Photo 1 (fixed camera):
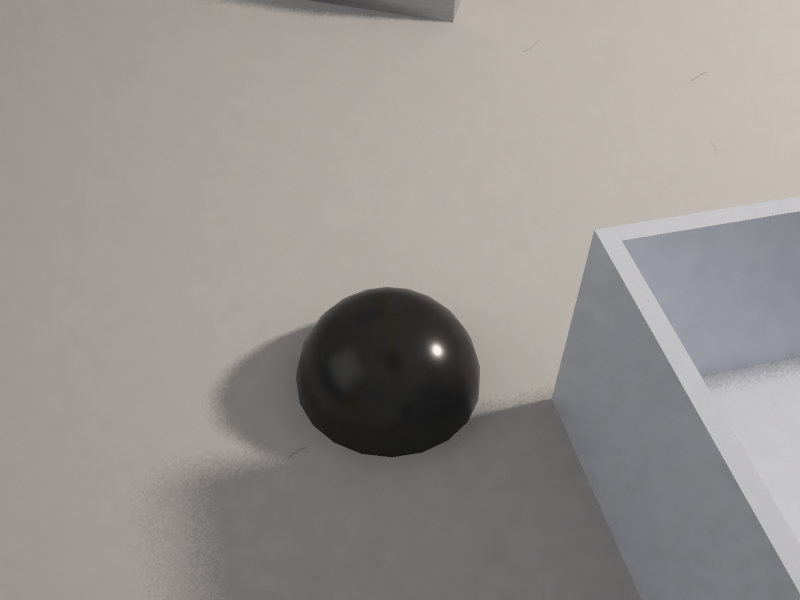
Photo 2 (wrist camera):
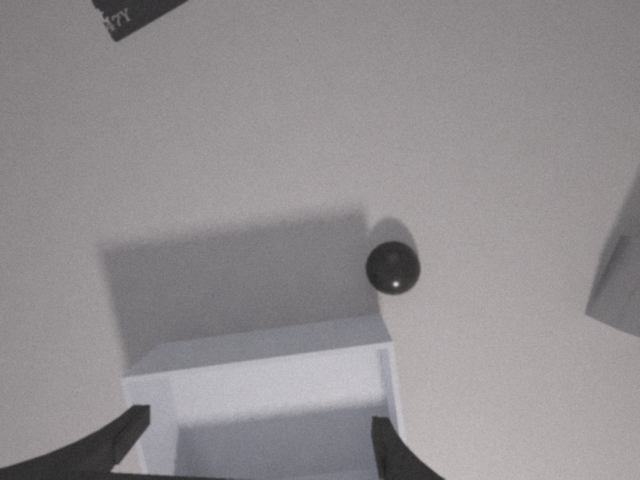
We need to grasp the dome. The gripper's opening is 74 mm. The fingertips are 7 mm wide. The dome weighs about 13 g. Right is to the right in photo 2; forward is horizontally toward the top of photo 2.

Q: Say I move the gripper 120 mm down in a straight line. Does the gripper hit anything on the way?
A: No
